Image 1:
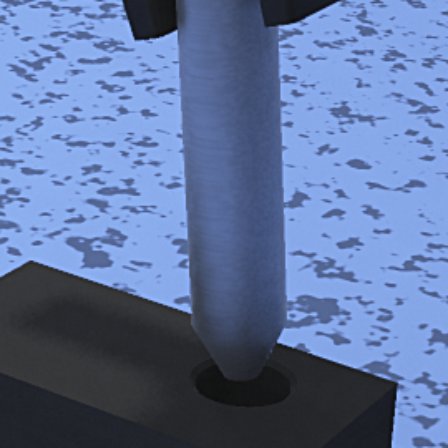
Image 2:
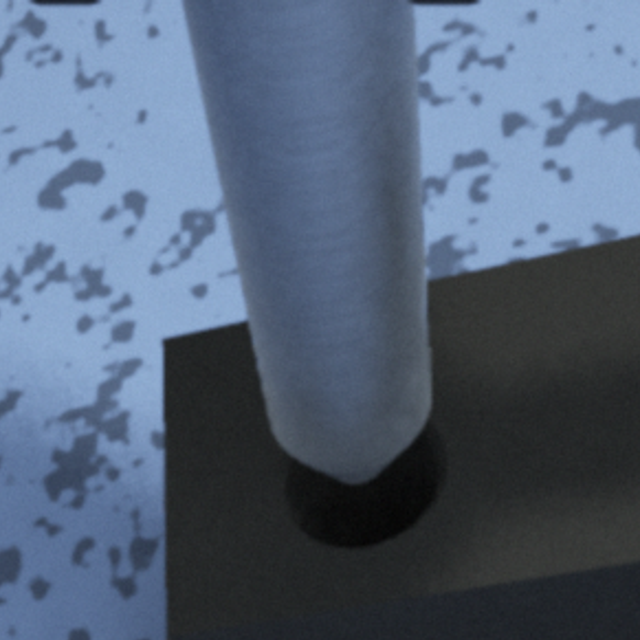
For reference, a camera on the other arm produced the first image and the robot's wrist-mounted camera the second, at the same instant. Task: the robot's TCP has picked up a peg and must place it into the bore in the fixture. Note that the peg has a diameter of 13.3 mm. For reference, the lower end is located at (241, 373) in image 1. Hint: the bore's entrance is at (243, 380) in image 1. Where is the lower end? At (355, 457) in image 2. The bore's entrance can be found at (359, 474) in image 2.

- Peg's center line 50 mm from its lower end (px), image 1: (227, 29)
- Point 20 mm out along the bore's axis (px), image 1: (252, 252)
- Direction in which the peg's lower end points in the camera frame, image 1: [0.04, 0.93, 0.36]
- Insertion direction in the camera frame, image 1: [-0.06, 0.91, 0.41]
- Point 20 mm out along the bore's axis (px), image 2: (312, 330)
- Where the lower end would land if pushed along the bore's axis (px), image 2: (359, 467)
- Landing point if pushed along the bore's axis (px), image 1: (240, 382)

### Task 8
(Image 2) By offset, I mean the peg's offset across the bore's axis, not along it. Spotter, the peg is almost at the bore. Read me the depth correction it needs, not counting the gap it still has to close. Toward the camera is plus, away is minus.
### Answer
+0.8 mm

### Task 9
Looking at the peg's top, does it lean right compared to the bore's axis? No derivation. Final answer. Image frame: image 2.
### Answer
Yes

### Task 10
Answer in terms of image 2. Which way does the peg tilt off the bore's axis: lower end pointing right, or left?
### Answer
Left

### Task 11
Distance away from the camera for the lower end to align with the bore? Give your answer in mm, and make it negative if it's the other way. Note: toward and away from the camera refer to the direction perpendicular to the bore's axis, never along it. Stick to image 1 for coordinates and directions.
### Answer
0.7

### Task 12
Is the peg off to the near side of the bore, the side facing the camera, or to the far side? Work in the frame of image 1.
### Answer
near
